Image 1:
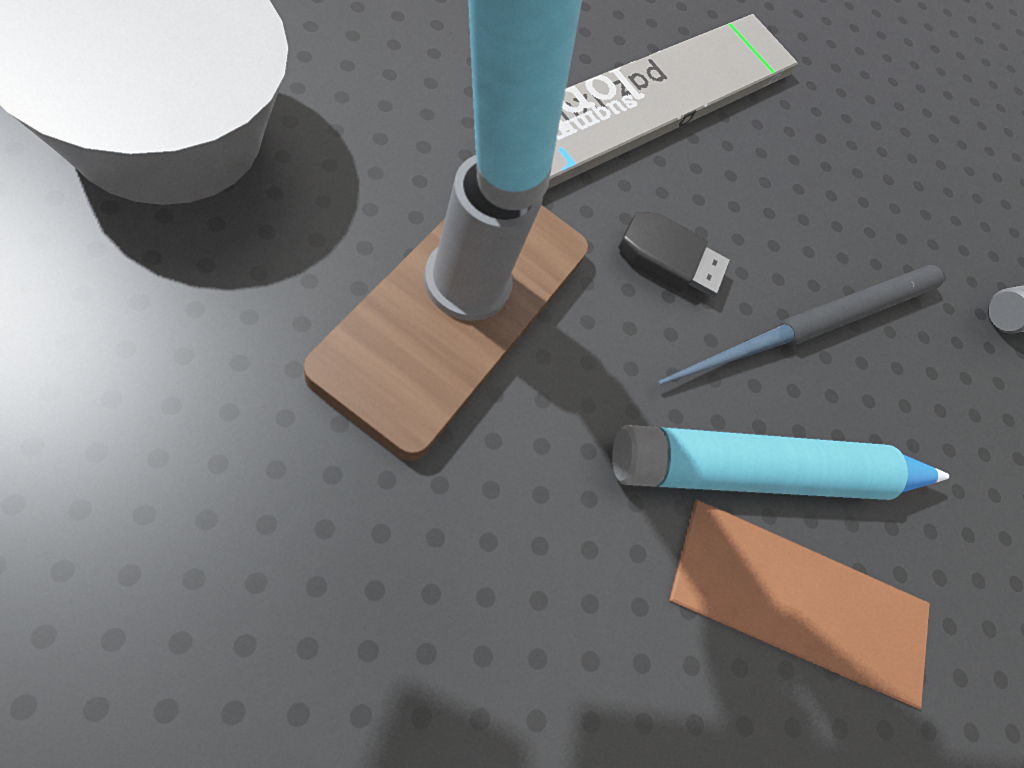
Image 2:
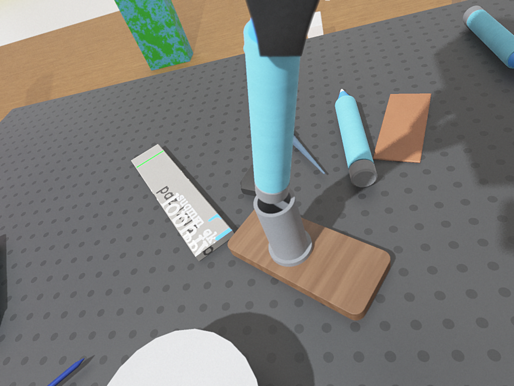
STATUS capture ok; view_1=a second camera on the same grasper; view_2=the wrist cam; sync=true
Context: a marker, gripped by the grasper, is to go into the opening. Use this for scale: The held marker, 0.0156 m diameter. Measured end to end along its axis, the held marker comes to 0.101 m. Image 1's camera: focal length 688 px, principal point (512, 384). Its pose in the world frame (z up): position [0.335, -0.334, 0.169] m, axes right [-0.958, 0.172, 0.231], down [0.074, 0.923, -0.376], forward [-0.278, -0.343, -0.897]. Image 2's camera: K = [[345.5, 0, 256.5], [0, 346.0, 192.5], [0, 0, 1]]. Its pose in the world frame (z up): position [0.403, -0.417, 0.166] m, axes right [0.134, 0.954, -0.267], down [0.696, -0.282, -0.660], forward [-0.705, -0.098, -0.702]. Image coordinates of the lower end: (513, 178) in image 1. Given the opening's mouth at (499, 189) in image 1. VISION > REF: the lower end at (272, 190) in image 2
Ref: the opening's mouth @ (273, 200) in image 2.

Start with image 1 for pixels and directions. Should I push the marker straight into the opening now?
Not yet. Tilt the marker's back end 7.4° right and 16.4° to the far side, pivoting on its lower end. Move the marker 2 mm left. Then slide it straight in.
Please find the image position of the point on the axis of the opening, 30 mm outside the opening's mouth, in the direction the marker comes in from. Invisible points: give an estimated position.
(534, 85)
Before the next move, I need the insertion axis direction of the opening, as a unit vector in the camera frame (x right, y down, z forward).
[-0.23, 0.38, 0.90]
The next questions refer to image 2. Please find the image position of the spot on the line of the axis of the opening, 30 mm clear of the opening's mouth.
(256, 152)
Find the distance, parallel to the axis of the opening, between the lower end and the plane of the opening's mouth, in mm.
5 mm
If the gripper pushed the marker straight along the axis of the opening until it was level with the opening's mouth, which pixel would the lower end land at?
(274, 196)
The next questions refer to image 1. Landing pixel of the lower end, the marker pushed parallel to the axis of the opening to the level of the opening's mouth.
(508, 191)
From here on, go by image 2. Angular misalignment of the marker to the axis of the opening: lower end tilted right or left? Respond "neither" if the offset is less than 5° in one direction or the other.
Left
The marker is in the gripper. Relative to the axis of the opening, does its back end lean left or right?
Right
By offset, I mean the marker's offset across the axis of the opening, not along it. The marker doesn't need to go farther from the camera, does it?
No, it doesn't.
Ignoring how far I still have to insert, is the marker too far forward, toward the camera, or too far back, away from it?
It's too far back.
